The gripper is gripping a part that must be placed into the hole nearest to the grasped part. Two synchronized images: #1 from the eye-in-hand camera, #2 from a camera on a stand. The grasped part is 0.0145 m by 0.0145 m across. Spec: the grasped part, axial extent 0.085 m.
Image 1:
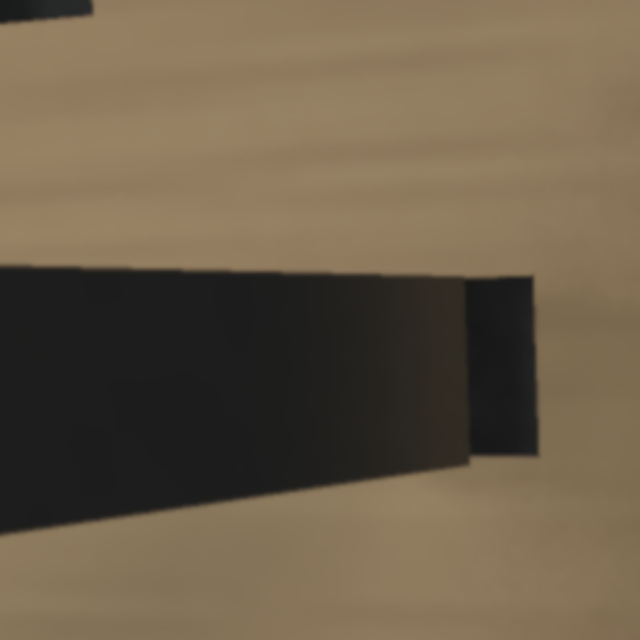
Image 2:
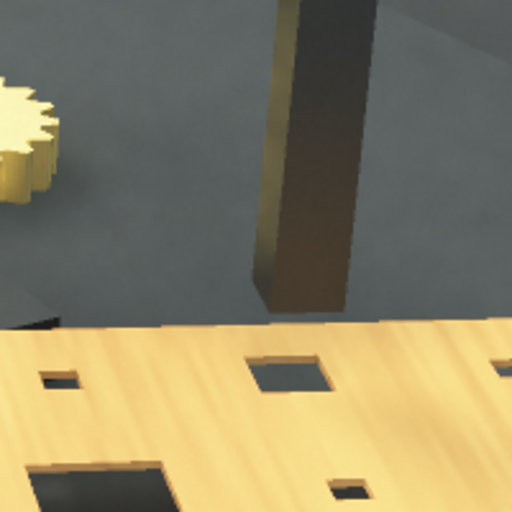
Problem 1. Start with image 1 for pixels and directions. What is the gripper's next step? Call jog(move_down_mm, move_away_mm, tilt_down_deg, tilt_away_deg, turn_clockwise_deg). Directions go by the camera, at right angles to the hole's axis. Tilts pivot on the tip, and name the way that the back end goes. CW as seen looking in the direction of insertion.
jog(0.0, 0.1, 0, 0, 0)
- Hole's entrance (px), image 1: [448, 367]
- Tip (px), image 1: [377, 372]
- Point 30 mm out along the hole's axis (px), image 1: [307, 377]
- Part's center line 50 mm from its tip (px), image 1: [80, 389]
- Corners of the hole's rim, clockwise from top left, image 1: [361, 281], [533, 274], [539, 457], [366, 457]
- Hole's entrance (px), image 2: [289, 373]
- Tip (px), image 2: [297, 295]
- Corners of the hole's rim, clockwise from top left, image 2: [243, 356], [317, 355], [337, 391], [261, 393]
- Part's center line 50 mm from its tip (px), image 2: [322, 50]
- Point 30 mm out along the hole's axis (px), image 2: [304, 231]
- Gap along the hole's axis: 16.5 mm
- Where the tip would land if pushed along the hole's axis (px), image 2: [289, 373]
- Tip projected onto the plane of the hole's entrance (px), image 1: [450, 367]

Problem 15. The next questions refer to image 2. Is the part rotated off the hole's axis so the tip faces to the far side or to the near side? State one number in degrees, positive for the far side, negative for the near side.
0
